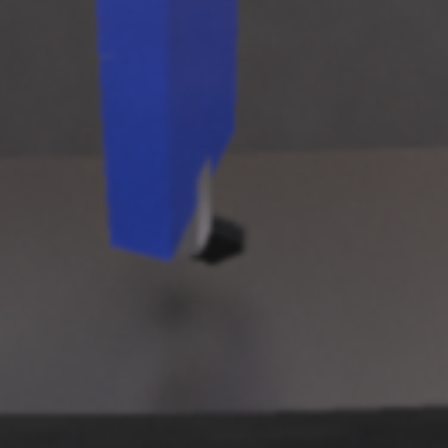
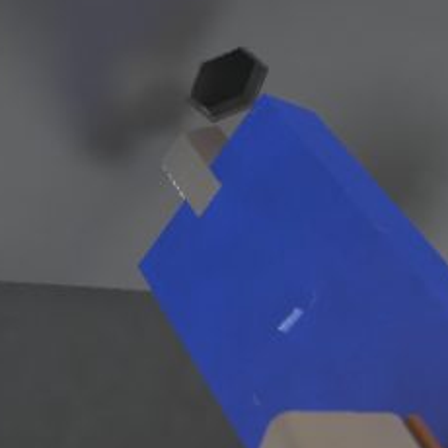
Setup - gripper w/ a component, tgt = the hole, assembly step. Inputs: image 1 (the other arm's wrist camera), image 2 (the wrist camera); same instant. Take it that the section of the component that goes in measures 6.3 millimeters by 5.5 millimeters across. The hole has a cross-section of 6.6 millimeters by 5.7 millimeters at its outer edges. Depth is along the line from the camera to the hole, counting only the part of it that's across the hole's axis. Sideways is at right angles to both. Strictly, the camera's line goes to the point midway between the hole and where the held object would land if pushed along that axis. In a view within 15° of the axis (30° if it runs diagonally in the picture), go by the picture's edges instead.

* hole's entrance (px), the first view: (213, 239)
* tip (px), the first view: (176, 236)
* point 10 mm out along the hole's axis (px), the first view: (205, 159)
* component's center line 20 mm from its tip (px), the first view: (173, 64)
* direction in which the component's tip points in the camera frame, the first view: [-0.09, 0.79, 0.60]
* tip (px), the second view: (195, 154)
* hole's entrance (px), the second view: (227, 85)
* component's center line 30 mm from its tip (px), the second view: (341, 357)
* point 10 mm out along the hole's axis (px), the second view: (265, 134)
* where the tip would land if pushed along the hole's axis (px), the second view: (179, 130)
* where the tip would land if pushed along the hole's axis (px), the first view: (180, 274)
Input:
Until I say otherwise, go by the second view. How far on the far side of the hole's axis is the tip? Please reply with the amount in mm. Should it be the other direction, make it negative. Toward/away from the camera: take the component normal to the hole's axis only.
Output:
0.9
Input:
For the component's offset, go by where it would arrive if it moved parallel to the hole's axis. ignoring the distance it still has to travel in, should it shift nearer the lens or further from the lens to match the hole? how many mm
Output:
nearer the lens, 0.9 mm
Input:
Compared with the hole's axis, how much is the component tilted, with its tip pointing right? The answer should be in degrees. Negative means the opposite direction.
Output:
-1.0
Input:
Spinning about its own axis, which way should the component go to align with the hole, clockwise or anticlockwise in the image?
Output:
It should go anticlockwise.
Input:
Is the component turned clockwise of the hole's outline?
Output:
Yes.
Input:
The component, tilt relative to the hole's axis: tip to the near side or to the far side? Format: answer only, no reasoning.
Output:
near side
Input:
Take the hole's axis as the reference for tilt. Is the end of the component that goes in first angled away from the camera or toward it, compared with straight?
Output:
toward
